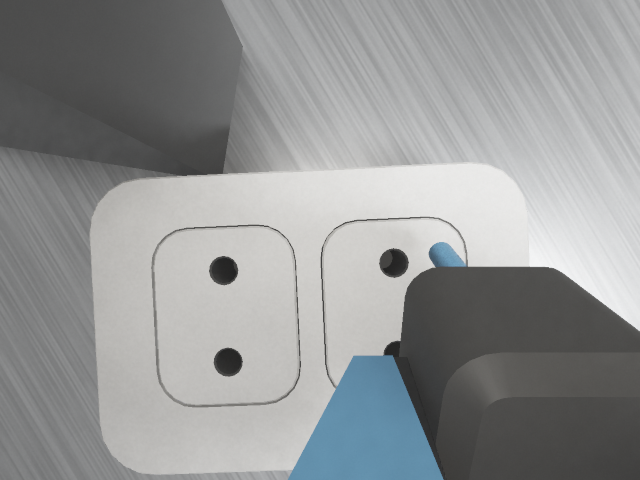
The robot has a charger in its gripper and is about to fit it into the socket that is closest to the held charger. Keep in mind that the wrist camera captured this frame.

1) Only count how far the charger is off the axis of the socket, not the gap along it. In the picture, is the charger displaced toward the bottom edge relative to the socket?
No
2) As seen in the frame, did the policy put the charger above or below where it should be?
Above
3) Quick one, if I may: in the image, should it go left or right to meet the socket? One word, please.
left
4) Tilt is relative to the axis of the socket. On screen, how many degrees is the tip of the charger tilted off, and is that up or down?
21°, up
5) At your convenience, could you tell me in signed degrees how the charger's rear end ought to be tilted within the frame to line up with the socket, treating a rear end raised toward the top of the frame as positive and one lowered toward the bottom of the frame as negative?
+21°
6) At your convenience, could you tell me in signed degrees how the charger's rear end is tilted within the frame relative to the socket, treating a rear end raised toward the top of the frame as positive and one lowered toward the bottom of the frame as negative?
-21°
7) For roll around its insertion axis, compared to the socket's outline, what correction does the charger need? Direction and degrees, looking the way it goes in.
Counterclockwise 3°
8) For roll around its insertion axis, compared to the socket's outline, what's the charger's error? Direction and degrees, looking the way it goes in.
Clockwise 3°
